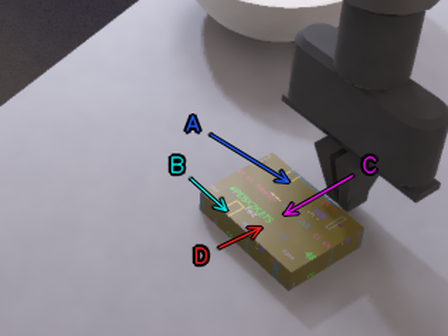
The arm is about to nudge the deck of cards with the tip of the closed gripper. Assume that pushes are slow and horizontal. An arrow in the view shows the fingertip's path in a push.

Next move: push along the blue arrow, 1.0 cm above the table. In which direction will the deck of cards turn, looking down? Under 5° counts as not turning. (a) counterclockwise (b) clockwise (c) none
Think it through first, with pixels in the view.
The push goes from (210, 134) to (288, 181).
In the view, it goes mostly right.
The center of mass is at (280, 218).
The push's line passes above the center of mass.
Pushing right, above the center of mass, turns it clockwise.
Answer: b
